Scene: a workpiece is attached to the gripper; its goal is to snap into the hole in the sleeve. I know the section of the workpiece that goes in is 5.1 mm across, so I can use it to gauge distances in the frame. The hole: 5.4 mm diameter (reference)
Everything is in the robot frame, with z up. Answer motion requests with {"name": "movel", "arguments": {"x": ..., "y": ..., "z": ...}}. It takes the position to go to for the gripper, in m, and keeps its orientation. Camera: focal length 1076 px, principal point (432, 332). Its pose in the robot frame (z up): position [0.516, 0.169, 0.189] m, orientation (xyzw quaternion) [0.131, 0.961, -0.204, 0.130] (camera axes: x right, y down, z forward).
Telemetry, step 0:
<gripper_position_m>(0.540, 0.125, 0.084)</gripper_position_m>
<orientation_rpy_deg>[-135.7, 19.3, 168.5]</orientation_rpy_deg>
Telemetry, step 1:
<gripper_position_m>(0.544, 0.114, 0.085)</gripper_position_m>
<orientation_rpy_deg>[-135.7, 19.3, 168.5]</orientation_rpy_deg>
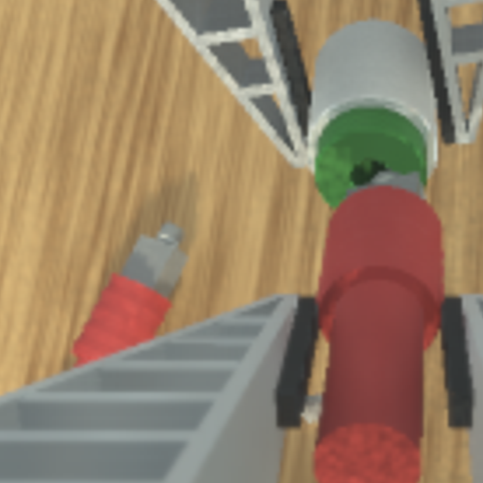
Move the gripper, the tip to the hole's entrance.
{"name": "movel", "arguments": {"x": 0.546, "y": 0.112, "z": 0.086}}
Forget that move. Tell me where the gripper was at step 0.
(0.540, 0.125, 0.084)
